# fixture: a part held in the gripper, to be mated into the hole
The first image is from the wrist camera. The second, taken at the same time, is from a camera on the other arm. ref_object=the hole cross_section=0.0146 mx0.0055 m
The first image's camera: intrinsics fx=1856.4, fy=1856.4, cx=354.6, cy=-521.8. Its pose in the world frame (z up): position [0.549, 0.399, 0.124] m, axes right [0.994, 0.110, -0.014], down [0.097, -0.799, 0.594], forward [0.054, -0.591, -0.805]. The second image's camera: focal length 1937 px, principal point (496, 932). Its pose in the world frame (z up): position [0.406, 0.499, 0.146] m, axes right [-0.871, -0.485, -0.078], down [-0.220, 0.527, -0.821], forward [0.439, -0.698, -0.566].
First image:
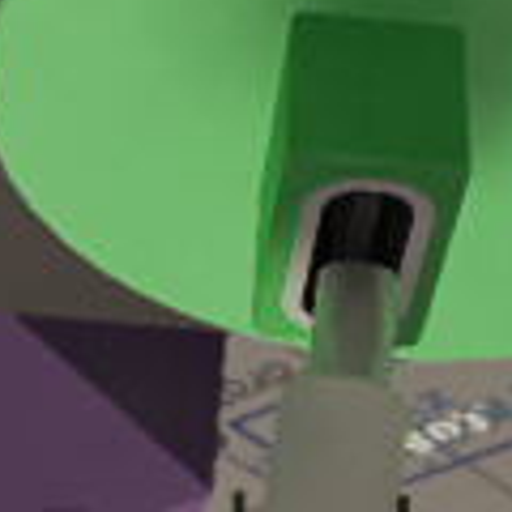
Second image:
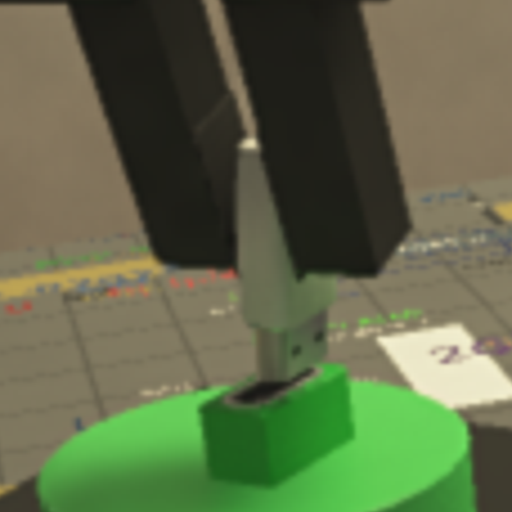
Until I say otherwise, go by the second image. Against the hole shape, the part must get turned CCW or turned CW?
CW

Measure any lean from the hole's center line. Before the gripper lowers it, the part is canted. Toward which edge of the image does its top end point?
Right

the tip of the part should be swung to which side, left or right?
right

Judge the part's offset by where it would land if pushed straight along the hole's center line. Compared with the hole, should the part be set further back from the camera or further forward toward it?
Further forward

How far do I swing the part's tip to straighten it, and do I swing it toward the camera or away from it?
2°, toward the camera
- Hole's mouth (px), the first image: (356, 259)
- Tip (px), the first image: (357, 319)
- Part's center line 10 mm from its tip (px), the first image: (337, 485)
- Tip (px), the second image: (292, 366)
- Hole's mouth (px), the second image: (273, 385)
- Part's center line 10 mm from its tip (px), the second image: (289, 292)
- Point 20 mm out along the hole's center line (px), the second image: (250, 230)
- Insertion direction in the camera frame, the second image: [0.08, 0.82, 0.57]
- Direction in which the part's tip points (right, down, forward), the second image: [-0.02, 0.81, 0.59]
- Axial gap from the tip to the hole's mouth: 0.4 mm
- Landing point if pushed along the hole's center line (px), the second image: (293, 370)
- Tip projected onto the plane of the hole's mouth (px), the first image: (357, 312)

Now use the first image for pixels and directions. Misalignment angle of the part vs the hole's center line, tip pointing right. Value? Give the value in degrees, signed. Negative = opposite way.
6

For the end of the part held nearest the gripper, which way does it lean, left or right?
left

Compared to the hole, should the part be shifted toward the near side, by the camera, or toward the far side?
Toward the near side, 5.9 mm.

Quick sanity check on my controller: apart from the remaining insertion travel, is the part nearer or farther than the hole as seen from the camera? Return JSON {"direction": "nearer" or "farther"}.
{"direction": "farther"}
